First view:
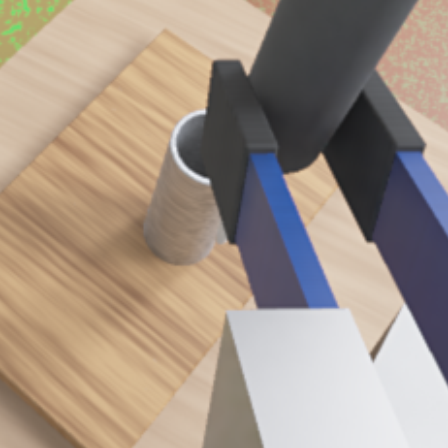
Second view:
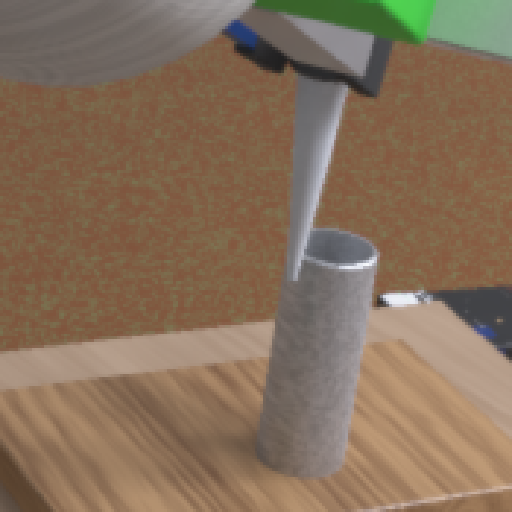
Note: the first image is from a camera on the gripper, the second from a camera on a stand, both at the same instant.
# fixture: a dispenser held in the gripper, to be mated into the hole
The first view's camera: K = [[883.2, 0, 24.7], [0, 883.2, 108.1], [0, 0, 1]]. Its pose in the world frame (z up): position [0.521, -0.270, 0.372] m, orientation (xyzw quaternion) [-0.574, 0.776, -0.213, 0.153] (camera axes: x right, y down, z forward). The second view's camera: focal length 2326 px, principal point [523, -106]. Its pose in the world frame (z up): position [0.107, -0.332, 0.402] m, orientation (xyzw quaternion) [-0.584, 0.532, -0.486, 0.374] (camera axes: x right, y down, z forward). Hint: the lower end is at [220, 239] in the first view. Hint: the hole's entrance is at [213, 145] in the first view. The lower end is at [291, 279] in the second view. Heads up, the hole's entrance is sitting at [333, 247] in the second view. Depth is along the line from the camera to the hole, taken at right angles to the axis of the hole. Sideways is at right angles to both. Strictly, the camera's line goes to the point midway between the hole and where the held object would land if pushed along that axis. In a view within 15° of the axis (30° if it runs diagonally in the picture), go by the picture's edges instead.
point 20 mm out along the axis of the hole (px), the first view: [231, 103]
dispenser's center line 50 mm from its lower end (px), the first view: [276, 132]
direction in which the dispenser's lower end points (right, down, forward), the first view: [-0.01, 0.51, 0.86]
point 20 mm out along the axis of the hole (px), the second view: [346, 166]
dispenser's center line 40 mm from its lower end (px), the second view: [318, 109]
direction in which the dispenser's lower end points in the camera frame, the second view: [-0.17, 0.95, 0.25]
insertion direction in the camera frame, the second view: [-0.17, 0.95, 0.25]
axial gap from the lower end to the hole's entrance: 1.1 mm
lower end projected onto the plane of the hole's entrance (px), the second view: [290, 283]
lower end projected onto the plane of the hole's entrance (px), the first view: [219, 241]

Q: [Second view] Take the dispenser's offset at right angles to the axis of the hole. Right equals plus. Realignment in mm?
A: 8.2 mm

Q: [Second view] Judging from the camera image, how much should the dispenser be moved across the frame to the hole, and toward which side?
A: 8.2 mm toward the right

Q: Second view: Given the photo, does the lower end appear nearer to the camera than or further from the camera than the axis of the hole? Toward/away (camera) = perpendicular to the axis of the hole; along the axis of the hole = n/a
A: nearer

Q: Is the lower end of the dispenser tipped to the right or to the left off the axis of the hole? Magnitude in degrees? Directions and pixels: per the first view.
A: 0 degrees
